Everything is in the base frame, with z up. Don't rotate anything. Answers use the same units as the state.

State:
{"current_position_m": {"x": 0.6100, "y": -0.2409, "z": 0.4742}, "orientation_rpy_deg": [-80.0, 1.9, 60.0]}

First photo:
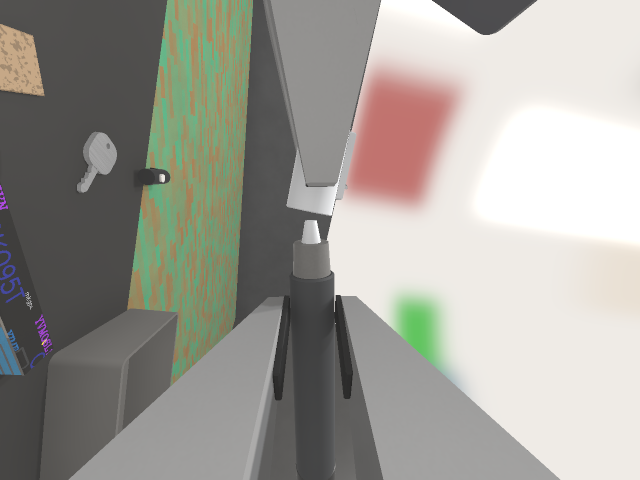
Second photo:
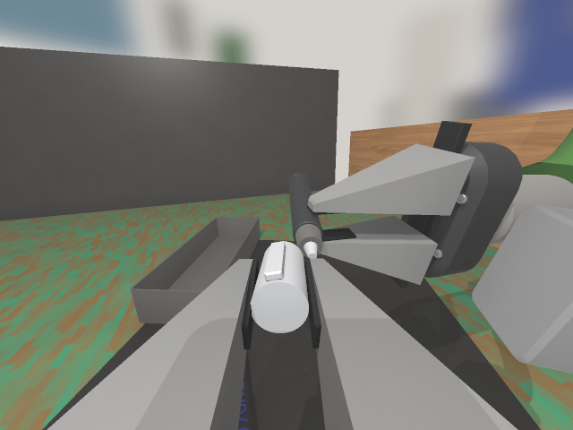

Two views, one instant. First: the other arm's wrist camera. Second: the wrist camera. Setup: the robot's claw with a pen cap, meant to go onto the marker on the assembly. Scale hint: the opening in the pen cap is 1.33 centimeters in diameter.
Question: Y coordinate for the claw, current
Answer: -0.2409

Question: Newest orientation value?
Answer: [-80.0, 1.9, 60.0]
